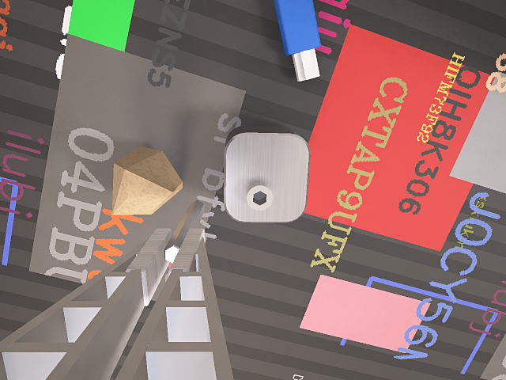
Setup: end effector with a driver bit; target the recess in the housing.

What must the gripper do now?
Tilt the driver bit's rear end 3 deg right, pivoting on its tip. Shift the driver bit 31.2 mm right and 1.8 mm closer to the camera. Then slide it straight in.
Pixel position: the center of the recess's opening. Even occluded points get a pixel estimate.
(259, 198)
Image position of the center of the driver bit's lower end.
(197, 207)
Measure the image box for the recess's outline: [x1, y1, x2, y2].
[253, 191, 266, 205]
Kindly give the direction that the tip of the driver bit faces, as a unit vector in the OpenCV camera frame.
[0.01, -0.26, 0.97]
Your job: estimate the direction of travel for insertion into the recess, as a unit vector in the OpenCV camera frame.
[-0.05, -0.29, 0.96]
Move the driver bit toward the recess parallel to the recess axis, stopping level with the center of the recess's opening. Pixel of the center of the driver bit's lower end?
(199, 200)
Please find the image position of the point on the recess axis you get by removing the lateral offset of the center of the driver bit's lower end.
(261, 204)
